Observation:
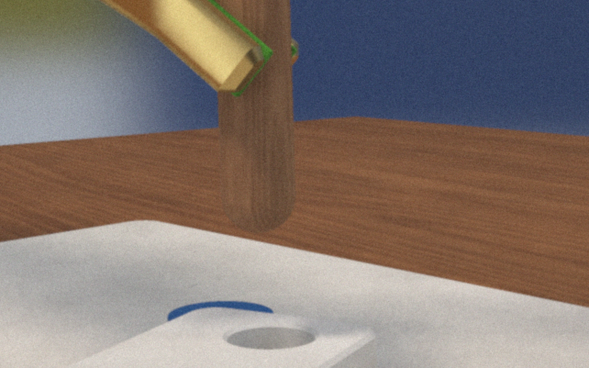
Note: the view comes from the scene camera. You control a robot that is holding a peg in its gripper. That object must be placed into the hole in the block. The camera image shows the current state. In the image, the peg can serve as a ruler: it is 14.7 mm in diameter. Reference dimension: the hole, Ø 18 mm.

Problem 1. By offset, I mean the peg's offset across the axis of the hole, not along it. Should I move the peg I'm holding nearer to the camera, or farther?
I should move it farther.
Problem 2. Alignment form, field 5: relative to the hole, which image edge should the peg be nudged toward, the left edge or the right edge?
Right edge
